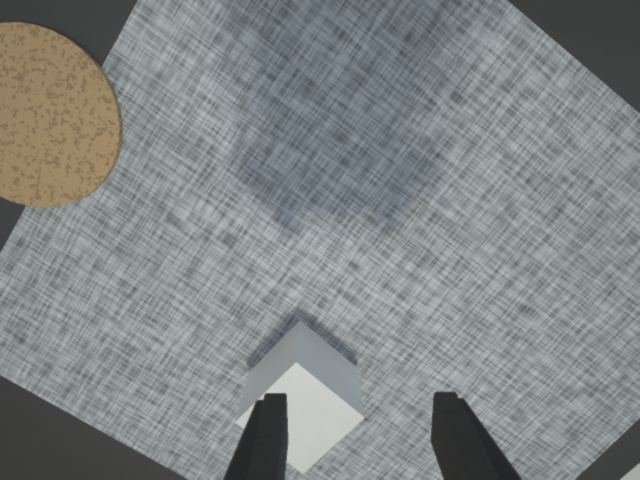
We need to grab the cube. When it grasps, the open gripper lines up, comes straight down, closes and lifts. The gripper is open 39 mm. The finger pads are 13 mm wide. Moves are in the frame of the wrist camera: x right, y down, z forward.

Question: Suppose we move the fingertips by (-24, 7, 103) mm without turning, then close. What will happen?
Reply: It slips out as the fingers close.

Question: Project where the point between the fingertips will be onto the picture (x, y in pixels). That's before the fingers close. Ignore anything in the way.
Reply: (294, 350)

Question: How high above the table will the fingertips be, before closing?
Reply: 22 mm

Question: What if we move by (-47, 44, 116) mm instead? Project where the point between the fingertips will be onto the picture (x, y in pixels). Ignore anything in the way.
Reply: (252, 411)

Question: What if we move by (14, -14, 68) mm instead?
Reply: (378, 319)

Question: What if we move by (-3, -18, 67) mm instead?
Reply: (338, 311)

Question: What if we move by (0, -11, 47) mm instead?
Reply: (348, 337)

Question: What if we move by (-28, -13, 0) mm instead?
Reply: (257, 369)
